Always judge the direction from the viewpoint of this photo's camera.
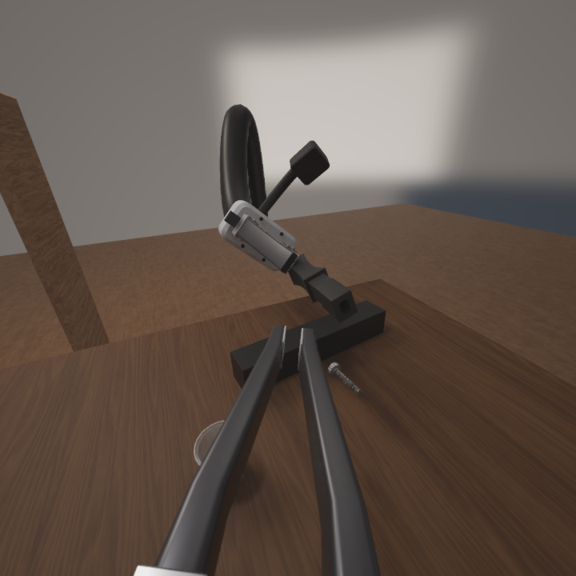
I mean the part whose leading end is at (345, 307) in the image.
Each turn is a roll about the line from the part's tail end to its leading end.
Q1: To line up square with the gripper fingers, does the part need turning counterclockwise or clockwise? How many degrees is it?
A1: 28° counterclockwise

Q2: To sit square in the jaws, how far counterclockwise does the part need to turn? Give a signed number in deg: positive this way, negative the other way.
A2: 28

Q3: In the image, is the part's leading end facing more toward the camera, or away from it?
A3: toward
